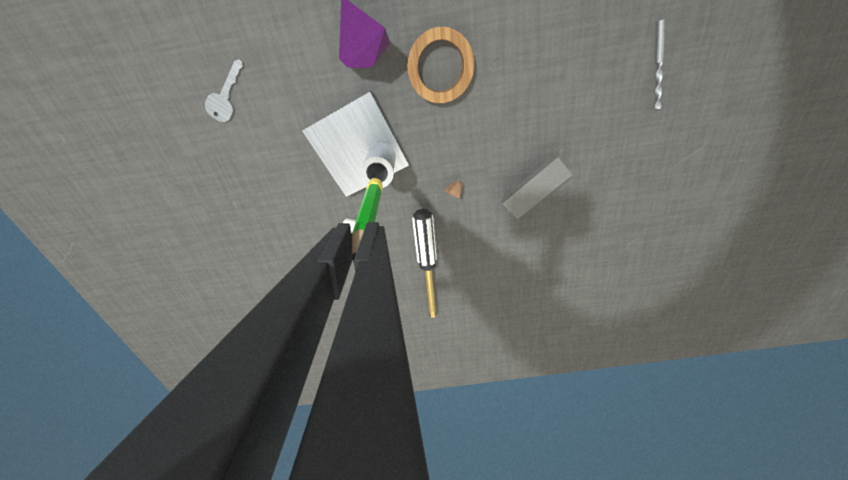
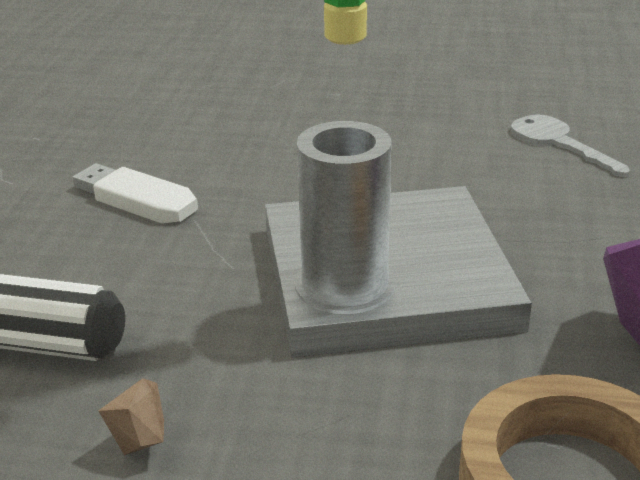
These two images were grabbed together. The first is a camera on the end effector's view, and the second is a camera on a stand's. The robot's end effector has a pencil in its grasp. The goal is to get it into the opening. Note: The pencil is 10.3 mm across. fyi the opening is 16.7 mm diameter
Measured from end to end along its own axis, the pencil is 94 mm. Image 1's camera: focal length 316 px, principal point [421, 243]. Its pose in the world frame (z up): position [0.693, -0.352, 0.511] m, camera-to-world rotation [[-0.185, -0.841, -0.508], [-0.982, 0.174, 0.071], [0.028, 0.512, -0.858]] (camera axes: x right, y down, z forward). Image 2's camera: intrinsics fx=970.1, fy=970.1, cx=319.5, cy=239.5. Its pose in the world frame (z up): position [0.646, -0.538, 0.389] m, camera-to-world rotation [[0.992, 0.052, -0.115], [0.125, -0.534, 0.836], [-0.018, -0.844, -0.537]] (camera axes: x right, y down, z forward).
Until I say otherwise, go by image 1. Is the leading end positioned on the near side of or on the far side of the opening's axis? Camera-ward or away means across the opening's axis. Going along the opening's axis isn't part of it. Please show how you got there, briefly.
Image 1: leading end at [375, 185], opening at [377, 173]
Image 2: leading end at [345, 38], opening at [344, 141]
Let g be the gap along the axis, d the offset away from image 1's camera, and s the offset to the right in image 1
s ≈ 1.2 mm
In image 1 it looks 8.2 mm out along the axis: 0.33 g + 0.94 d - 0.01 s = 8.2
In image 2 it looks 25.0 mm out along the axis: 0.89 g + 0.26 d - 0.36 s = 25.0
Solving: g = 29.0 mm, d = -1.4 mm
So: near side
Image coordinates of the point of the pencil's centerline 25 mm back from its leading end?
[371, 199]
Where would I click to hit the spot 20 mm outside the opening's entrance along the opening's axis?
[374, 182]
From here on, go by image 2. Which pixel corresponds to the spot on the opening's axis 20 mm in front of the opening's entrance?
[343, 69]
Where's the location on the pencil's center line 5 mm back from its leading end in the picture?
[345, 18]
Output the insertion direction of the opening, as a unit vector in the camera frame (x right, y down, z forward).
[0.02, 0.84, 0.54]
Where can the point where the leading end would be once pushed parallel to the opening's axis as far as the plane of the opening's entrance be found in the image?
[345, 144]
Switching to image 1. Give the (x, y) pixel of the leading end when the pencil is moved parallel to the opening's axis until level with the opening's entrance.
[379, 171]
